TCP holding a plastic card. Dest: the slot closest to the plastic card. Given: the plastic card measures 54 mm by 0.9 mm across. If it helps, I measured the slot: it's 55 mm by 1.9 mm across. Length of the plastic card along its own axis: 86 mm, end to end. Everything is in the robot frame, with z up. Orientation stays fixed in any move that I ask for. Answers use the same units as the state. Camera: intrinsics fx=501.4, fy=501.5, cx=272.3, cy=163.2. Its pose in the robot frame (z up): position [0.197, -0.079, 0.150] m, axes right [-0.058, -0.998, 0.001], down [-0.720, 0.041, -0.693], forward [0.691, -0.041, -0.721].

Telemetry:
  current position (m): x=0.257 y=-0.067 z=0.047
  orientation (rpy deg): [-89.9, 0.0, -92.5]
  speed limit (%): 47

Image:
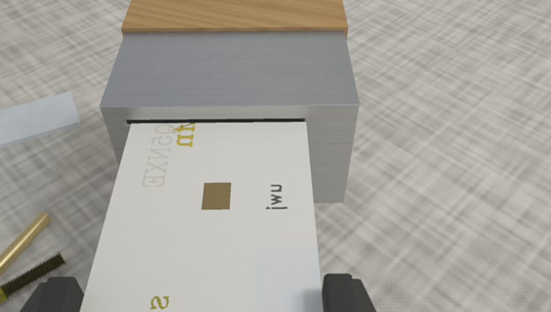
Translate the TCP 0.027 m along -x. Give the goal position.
x=0.230 y=-0.067 z=0.047

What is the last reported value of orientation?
[-89.9, 0.0, -92.5]
